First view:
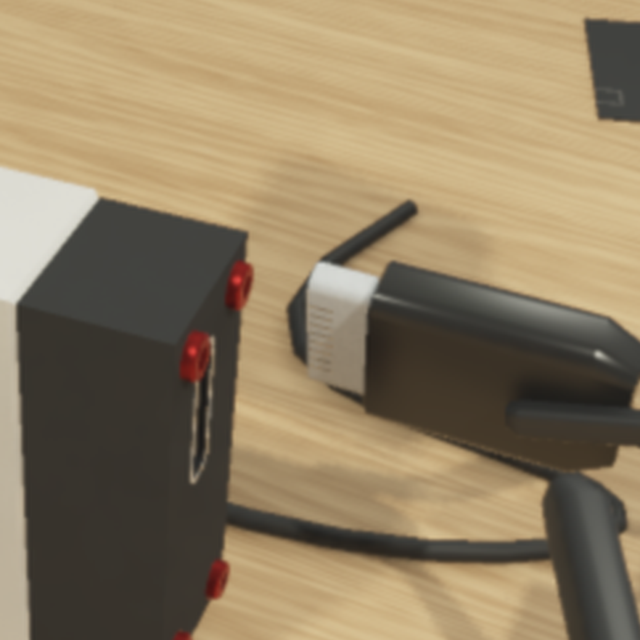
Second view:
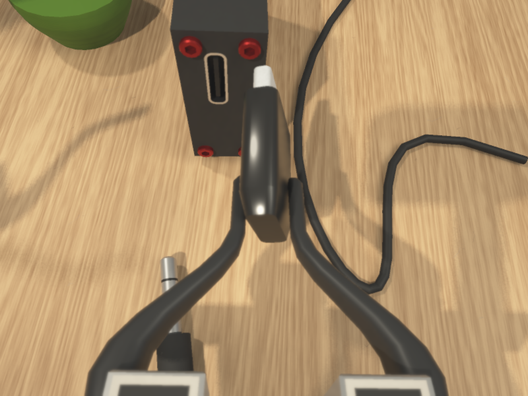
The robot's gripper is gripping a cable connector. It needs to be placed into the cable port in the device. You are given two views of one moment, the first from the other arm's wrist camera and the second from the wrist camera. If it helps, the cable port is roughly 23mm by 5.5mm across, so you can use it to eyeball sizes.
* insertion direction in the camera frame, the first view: [-0.92, -0.28, 0.26]
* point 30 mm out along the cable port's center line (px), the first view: (402,466)
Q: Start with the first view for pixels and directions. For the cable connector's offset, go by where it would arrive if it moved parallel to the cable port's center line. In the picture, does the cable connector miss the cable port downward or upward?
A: It misses upward in the picture.
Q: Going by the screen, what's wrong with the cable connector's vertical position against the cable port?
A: It's high
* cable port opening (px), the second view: (216,80)
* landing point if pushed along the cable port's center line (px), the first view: (244,304)
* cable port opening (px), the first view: (201,411)
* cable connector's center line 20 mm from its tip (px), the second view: (268,144)
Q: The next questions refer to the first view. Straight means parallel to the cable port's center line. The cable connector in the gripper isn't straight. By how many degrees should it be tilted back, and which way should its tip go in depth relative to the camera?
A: 2°, tip toward the camera
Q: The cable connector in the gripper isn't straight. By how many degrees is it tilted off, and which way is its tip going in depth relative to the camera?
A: 2°, tip away from the camera
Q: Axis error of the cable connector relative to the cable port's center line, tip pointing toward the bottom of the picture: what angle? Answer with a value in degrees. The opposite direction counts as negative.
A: -1
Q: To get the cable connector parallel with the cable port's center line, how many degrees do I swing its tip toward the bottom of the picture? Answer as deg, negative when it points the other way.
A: 1
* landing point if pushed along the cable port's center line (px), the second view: (268,65)
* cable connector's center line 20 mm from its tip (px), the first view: (444,358)
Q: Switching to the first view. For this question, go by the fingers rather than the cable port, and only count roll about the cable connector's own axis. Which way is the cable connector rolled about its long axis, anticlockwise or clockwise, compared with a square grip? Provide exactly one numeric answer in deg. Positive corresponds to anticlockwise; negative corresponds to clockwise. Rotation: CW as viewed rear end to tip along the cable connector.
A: 15
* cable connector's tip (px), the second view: (269,91)
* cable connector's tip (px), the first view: (313,322)
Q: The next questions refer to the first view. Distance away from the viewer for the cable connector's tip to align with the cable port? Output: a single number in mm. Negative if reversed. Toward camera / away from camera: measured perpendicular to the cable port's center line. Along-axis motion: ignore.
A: -9
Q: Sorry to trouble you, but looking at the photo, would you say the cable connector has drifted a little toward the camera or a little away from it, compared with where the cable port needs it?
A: away
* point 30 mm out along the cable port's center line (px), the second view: (214,155)
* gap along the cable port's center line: 11 mm
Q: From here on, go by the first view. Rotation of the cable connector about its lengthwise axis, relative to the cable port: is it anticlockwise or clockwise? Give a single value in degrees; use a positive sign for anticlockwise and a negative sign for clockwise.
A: 15
